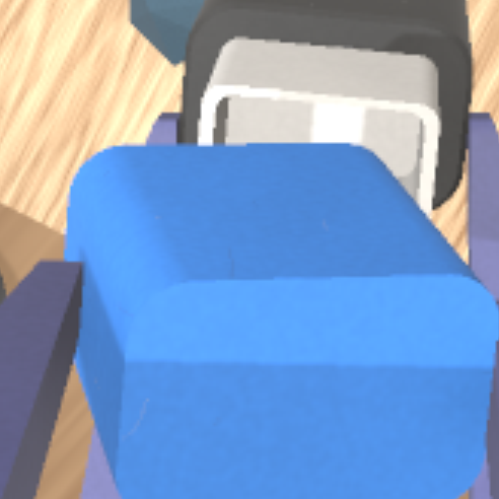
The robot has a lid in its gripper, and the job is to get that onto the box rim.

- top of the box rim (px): (315, 164)
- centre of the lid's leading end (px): (227, 247)
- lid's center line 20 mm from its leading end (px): (293, 367)
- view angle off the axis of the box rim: 18°
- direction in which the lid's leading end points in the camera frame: [-0.27, -0.22, 0.94]
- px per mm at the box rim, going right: 11.5
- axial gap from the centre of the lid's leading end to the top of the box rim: 21.2 mm
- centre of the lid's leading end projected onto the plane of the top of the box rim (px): (250, 164)
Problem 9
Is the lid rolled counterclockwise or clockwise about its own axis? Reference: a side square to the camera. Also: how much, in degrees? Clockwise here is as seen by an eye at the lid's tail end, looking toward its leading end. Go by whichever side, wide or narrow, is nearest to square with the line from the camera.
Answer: clockwise, 32°
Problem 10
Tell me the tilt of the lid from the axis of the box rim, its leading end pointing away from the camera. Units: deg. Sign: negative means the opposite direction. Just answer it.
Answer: 0
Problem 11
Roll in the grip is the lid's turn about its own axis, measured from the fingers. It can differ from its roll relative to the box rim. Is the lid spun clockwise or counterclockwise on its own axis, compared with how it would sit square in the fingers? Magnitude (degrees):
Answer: 0°
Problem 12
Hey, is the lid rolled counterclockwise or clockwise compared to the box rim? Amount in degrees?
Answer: 0°
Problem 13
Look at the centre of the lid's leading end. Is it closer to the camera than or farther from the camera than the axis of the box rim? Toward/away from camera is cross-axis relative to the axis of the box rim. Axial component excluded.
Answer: farther
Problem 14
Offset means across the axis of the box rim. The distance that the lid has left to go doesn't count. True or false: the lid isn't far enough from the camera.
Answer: False
